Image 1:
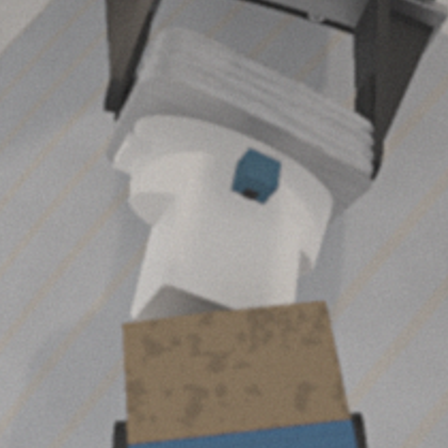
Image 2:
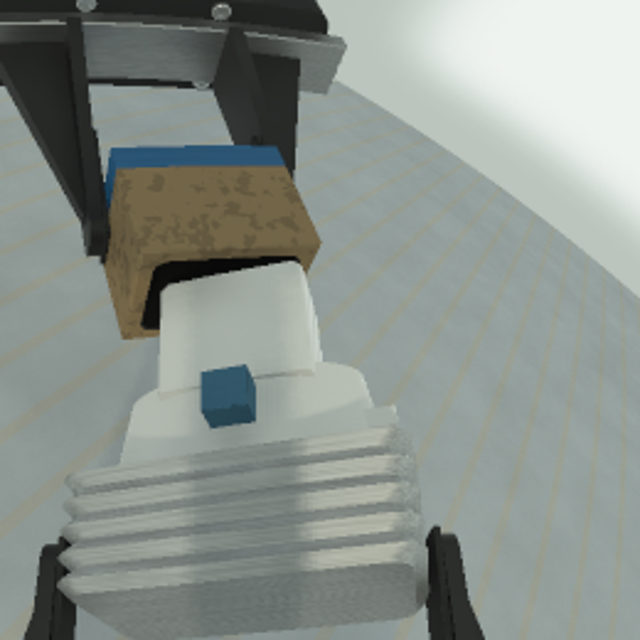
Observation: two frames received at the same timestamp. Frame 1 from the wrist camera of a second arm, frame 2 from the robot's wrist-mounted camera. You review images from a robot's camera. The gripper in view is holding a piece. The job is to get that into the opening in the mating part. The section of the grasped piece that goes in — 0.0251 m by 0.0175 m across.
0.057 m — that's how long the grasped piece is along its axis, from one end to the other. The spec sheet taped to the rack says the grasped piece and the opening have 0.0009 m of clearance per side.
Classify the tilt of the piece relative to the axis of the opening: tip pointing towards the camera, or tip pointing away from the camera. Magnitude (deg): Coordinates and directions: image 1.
1 deg away
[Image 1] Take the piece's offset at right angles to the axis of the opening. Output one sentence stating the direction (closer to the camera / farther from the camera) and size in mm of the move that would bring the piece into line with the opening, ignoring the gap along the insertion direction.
Move it 1.9 mm farther from the camera.
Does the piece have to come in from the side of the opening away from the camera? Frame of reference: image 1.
No
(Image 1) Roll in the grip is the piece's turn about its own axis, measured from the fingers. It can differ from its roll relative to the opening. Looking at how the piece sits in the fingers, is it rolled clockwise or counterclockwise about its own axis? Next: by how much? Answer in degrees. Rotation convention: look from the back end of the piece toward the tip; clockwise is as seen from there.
13 deg counterclockwise
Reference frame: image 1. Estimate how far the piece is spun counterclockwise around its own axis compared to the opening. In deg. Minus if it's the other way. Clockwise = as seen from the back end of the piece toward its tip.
29
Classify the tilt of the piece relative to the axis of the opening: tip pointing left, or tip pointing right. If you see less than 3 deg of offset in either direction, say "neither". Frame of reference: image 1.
Left
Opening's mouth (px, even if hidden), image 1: (226, 347)
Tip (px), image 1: (208, 325)
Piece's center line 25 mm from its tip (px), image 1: (228, 216)
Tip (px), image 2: (241, 302)
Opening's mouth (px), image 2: (219, 293)
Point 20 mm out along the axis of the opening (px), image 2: (249, 383)
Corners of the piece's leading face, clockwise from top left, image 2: (163, 285), (297, 259), (314, 318), (192, 339)
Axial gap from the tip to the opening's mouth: 3.8 mm
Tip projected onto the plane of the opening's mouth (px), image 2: (235, 285)
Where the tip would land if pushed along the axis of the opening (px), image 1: (210, 343)
